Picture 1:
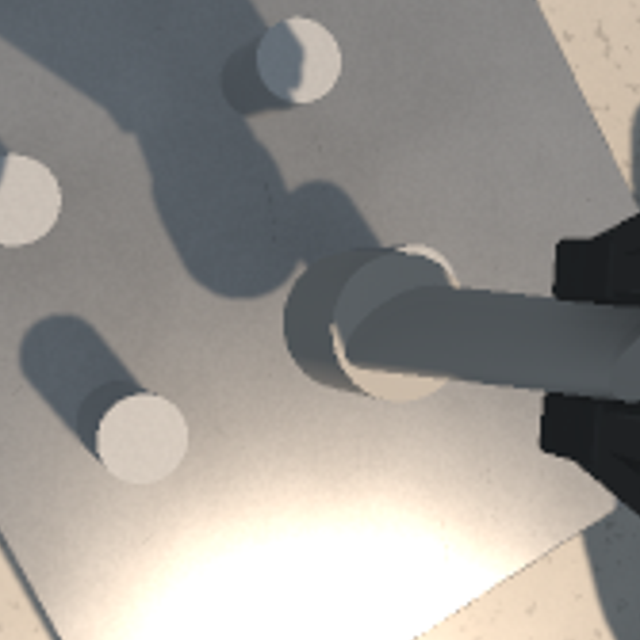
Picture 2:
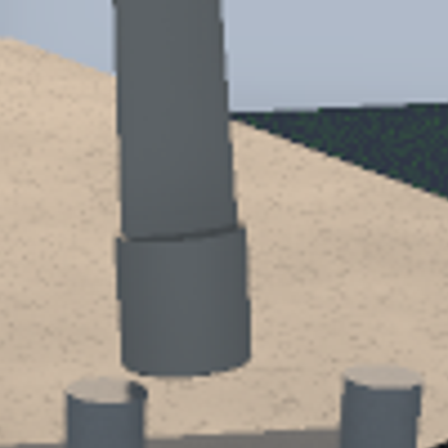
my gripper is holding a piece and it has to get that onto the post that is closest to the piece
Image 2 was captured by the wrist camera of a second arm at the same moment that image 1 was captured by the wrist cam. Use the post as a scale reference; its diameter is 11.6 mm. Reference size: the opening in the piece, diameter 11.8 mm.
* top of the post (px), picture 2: (106, 389)
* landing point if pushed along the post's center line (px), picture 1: (340, 319)
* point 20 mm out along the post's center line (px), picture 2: (110, 251)
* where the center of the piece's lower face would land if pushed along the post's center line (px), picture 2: (185, 388)
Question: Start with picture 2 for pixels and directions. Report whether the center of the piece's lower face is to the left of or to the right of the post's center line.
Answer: right
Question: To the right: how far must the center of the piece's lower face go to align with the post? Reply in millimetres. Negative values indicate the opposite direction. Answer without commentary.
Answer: -11.2
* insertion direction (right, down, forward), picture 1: [-0.35, 0.05, 0.93]
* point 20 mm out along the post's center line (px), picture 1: (461, 288)
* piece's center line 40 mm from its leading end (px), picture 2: (170, 70)
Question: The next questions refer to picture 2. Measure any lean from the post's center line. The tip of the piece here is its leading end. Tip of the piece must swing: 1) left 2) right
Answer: 1
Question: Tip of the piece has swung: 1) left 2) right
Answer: 2
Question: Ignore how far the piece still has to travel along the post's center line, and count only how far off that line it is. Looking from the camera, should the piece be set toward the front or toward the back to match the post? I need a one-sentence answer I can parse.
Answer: It should be set toward the front.
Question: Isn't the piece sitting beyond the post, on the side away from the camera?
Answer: Yes
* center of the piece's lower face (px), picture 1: (348, 320)
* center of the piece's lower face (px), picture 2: (186, 360)
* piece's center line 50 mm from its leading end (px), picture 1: (515, 339)
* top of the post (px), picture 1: (415, 287)
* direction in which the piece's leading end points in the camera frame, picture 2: [0.09, 0.93, 0.35]
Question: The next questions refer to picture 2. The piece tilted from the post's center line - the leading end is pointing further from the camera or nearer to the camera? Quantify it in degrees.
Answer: nearer, 2°
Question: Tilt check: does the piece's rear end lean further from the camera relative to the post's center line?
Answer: yes
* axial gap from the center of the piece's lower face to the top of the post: 4.1 mm
